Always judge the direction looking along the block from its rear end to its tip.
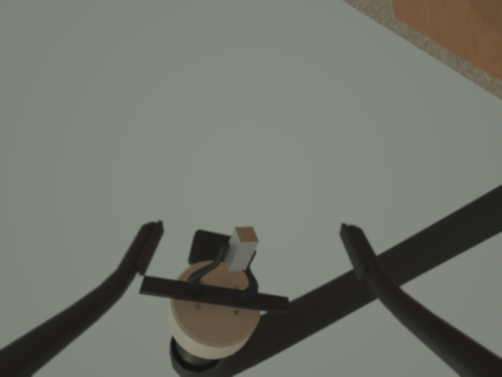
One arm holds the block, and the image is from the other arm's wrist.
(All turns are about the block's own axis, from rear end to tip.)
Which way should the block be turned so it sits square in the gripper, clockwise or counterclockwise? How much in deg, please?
17° counterclockwise
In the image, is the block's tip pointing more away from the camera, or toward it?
toward
